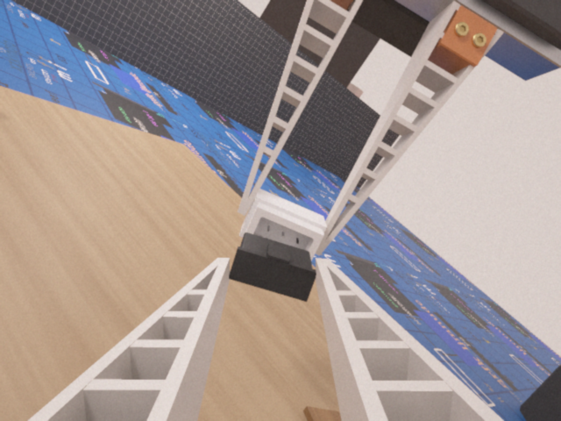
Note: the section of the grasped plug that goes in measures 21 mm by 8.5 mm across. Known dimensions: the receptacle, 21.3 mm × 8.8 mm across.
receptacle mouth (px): [283, 238]
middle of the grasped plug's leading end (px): [273, 253]
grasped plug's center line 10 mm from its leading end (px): [273, 266]
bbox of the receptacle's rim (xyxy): [251, 216, 314, 259]
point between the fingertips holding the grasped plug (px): [272, 268]
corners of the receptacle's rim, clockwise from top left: [261, 216], [314, 239], [304, 259], [251, 237]
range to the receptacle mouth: 16.1 cm
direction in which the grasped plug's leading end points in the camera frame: [0.00, -0.25, 0.97]
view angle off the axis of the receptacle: 18°
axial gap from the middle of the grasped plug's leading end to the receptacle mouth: 26.7 mm
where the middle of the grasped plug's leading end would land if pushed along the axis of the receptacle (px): [274, 228]
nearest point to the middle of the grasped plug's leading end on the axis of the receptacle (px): [283, 265]

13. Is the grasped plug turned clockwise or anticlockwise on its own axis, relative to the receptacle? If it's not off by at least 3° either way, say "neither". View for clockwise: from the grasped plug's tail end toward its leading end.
anticlockwise

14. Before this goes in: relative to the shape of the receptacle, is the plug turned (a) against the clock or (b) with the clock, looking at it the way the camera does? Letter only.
a

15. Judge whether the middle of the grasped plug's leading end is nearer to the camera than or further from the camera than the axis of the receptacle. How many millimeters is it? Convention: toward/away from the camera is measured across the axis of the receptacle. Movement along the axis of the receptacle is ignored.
3.7 mm nearer

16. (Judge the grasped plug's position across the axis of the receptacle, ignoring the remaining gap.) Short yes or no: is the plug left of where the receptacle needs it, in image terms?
Yes

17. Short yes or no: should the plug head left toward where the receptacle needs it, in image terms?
No

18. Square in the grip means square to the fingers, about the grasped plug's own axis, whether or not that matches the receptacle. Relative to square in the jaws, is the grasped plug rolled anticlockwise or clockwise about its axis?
clockwise
